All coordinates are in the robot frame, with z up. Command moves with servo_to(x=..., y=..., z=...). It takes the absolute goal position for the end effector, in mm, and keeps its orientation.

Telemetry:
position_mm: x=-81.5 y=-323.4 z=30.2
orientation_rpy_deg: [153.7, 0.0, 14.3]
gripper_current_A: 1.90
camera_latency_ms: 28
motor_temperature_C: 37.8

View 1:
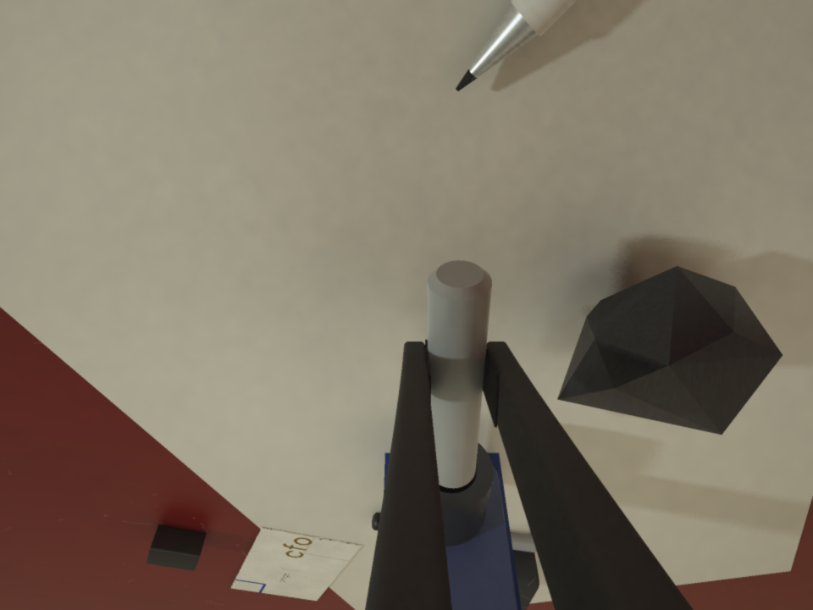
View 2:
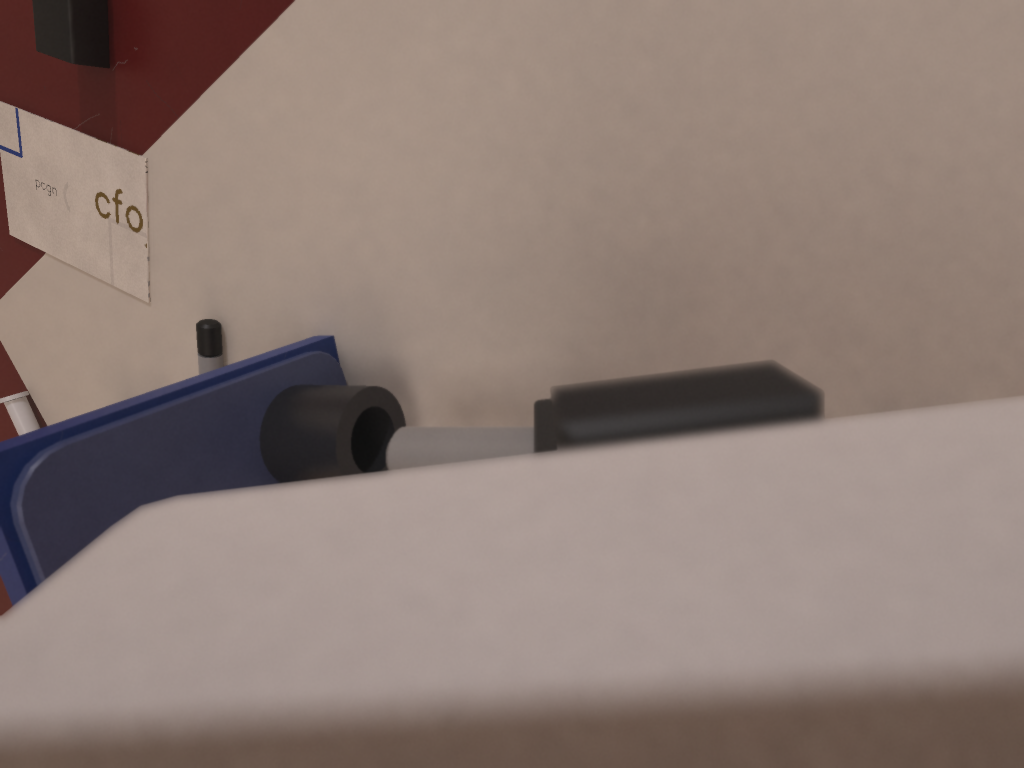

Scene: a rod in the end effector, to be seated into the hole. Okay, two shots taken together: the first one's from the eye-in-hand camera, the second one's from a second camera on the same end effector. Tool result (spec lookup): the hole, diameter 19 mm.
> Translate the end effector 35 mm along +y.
servo_to(x=-81.5, y=-288.4, z=30.2)
